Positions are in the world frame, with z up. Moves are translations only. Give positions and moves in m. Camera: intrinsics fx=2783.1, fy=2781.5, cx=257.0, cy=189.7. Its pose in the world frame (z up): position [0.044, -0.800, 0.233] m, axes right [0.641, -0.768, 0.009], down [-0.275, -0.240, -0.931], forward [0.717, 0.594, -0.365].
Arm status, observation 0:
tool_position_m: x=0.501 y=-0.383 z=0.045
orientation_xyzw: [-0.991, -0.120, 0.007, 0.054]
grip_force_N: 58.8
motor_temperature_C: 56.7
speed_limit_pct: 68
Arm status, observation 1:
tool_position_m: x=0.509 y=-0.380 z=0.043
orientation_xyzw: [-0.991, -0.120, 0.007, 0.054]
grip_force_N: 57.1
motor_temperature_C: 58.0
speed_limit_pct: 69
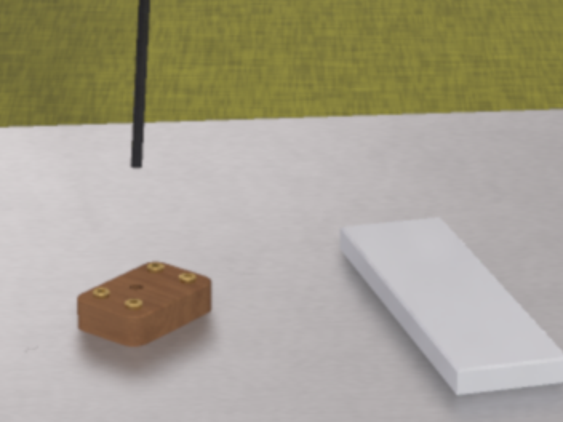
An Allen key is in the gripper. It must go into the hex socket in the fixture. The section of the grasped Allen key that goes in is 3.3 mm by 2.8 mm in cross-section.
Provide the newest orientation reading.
[-0.991, -0.120, 0.007, 0.054]

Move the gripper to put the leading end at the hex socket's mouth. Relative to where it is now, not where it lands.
x=-0.003 y=-0.002 z=-0.030

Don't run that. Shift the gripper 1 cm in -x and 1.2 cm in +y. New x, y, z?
x=0.499 y=-0.368 z=0.043

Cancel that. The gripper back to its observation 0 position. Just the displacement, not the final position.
x=-0.008 y=-0.003 z=0.002
